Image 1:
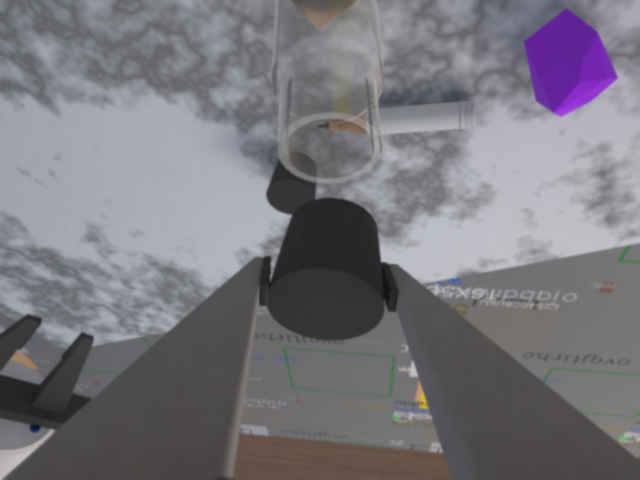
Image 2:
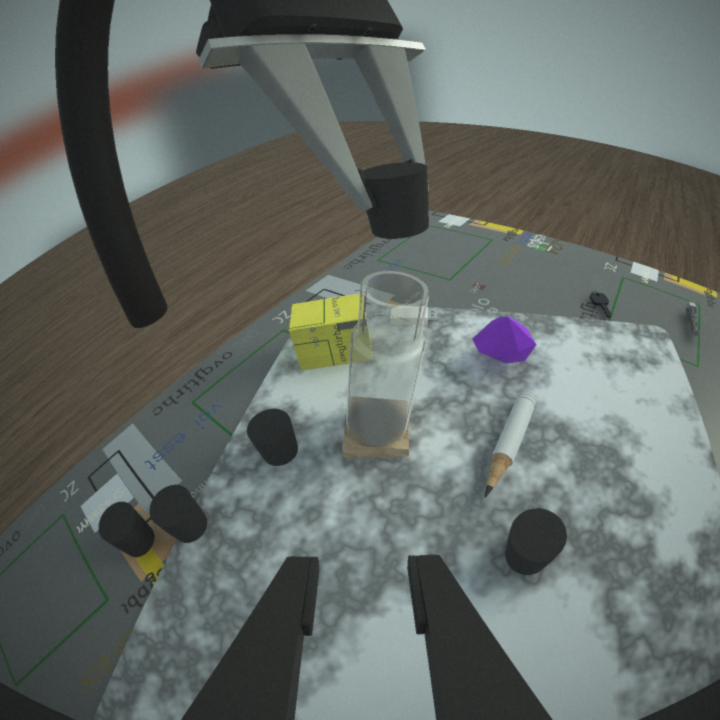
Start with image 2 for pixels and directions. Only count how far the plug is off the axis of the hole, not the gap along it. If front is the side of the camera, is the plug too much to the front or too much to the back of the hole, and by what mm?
Too much to the back, 1.1 mm.
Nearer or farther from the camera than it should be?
farther
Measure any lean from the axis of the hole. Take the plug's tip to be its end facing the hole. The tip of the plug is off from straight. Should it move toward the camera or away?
away
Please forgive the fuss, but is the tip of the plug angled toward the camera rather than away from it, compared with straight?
Yes
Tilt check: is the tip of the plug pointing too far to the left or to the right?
right
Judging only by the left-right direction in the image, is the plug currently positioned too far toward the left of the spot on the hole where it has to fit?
Yes
